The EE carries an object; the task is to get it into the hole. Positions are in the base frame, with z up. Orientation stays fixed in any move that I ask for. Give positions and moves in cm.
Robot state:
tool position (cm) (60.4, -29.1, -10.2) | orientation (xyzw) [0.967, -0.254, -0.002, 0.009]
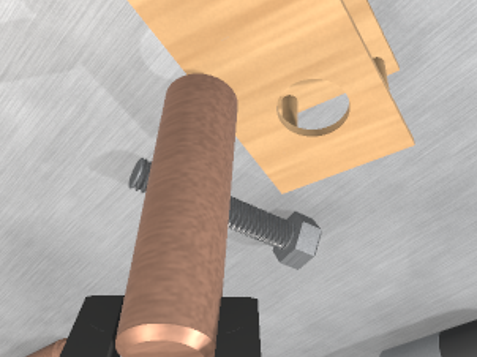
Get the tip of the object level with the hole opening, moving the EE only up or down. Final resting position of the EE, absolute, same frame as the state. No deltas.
(60.4, -29.1, -10.2)
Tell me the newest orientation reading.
[0.967, -0.254, -0.002, 0.009]
